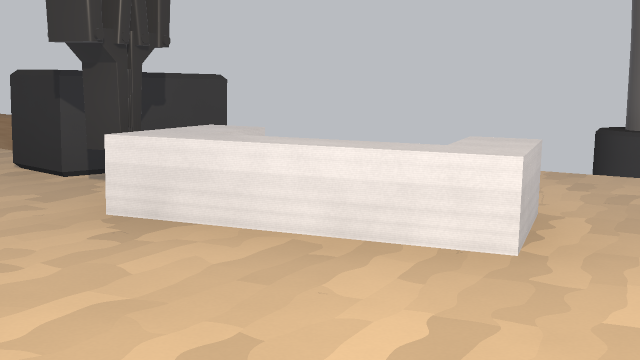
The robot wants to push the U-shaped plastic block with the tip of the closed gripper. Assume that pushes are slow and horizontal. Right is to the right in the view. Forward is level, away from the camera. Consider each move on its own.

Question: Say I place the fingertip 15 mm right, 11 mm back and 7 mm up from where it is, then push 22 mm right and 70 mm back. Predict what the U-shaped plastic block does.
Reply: It slides, and turns counterclockwise by about 25° (seen from above).

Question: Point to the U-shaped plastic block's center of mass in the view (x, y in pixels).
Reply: (321, 178)

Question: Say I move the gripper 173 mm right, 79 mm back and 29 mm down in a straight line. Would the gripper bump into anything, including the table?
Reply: Yes.

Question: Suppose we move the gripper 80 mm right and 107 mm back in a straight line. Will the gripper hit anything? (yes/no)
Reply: yes

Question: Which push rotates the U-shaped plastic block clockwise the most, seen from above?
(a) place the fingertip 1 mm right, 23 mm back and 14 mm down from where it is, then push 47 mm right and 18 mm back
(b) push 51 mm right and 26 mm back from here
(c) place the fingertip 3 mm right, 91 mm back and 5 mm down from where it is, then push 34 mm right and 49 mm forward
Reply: (c)
